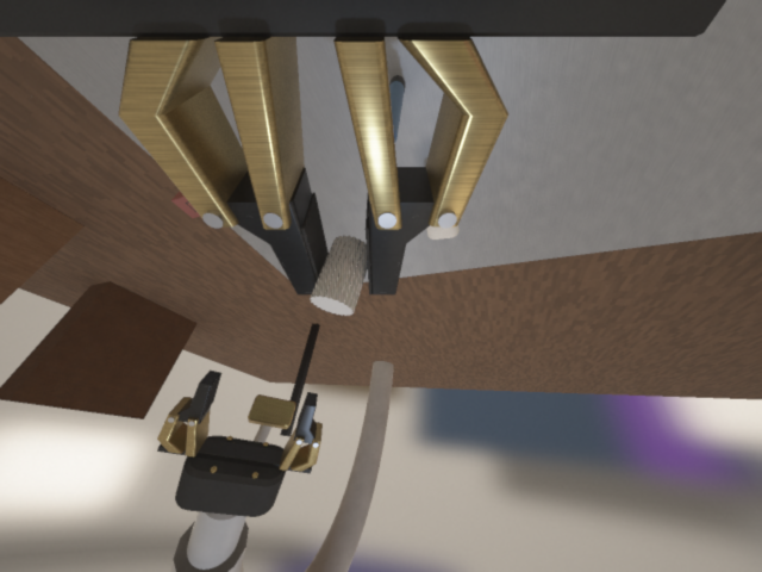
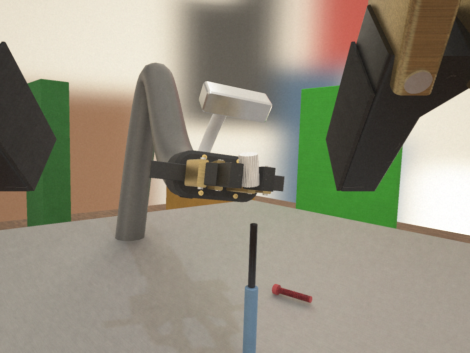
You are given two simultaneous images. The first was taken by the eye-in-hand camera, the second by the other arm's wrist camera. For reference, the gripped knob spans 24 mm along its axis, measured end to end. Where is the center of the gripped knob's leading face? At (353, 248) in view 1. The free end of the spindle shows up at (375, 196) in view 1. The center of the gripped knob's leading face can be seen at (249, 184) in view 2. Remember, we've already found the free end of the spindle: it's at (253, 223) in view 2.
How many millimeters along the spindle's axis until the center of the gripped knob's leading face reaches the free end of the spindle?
30.9 mm
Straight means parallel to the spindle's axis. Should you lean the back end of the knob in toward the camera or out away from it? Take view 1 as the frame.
toward
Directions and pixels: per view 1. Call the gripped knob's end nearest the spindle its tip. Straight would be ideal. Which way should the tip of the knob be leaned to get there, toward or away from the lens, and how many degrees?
Away from the lens, 9°
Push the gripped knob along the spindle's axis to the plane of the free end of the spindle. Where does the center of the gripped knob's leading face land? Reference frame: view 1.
(365, 195)
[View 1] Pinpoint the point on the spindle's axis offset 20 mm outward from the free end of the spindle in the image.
(369, 229)
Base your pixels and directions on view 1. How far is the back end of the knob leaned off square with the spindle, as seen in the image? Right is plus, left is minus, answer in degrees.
-6°
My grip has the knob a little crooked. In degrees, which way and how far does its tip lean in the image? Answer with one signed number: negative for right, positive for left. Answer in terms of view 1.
-6°
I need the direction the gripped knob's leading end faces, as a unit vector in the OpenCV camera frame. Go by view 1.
[0.25, -0.87, 0.42]
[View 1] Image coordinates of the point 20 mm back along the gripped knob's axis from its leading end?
(335, 295)
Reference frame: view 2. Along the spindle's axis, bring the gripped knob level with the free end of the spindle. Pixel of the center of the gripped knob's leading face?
(248, 224)
